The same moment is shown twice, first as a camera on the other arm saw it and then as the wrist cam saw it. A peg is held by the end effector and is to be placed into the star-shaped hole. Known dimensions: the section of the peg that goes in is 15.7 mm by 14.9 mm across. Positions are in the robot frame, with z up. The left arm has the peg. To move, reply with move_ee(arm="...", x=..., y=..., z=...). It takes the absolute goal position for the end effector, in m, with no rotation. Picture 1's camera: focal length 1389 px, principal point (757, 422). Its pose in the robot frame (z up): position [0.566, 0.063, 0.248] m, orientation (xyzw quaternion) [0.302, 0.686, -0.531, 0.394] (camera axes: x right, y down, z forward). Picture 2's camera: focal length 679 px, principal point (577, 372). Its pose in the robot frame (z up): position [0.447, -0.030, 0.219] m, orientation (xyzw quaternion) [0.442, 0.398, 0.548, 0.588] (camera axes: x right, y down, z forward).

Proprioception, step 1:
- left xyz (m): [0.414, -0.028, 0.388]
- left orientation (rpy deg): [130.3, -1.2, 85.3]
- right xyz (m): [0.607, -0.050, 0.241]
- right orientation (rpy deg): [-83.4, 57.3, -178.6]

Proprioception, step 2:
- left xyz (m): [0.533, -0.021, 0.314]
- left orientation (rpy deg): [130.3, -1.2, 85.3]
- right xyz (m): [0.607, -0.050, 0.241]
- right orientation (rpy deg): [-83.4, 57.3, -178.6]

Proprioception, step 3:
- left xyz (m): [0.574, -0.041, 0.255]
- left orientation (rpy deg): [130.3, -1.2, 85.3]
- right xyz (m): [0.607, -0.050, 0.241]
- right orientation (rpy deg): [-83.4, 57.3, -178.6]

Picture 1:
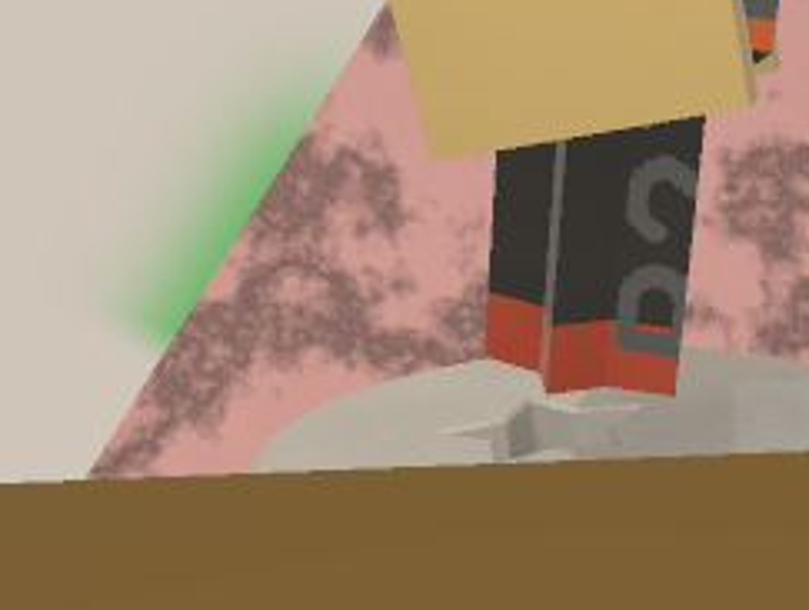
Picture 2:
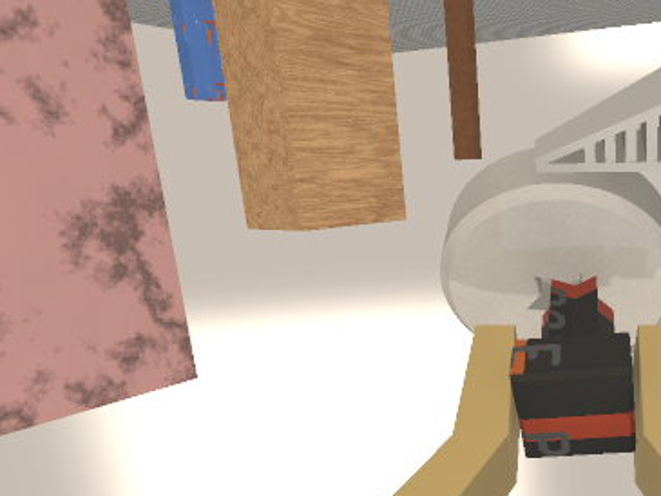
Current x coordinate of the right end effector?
0.607 m
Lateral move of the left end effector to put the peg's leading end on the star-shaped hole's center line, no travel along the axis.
move_ee(arm="left", x=0.576, y=-0.045, z=0.259)
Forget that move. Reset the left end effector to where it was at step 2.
move_ee(arm="left", x=0.533, y=-0.021, z=0.314)
